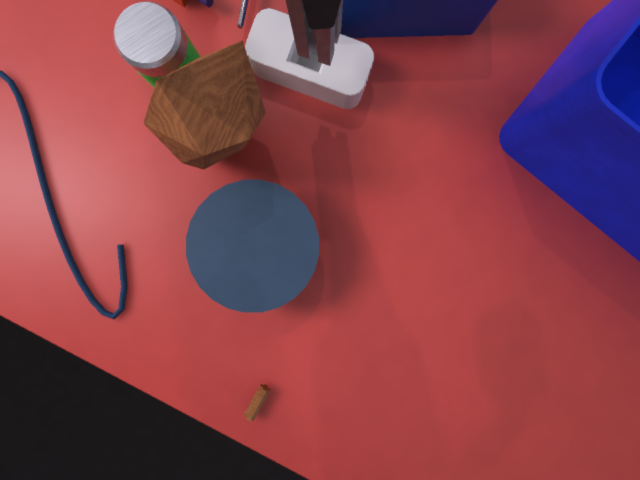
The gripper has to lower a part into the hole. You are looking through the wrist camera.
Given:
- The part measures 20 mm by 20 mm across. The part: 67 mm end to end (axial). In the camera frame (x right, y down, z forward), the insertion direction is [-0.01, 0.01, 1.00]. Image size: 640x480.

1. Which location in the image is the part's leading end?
(319, 43)

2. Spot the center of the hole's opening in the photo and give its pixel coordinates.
(309, 50)

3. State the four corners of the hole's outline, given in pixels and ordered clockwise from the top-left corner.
(300, 30), (329, 41), (318, 70), (289, 59)

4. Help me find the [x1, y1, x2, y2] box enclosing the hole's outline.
[289, 30, 329, 70]

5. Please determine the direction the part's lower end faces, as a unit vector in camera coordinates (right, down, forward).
[0.03, -0.14, 0.99]

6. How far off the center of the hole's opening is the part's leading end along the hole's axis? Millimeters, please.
30.4 mm

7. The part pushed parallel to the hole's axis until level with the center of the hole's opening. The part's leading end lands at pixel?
(319, 73)

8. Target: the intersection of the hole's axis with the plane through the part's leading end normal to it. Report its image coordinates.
(308, 16)

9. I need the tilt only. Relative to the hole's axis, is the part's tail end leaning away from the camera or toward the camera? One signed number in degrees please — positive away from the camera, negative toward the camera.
-8.4

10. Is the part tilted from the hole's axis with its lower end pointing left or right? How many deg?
right, 2.5°

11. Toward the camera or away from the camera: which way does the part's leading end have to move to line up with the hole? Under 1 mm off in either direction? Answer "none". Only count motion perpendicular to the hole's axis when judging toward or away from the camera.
away

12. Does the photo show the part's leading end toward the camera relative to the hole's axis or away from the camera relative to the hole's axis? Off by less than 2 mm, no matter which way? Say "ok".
toward
